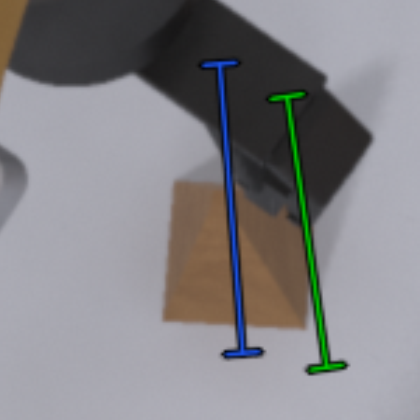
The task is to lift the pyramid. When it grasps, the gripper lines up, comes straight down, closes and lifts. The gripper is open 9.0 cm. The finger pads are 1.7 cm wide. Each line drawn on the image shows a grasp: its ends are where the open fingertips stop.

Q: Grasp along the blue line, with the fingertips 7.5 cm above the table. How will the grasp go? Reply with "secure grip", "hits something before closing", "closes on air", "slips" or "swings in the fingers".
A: secure grip
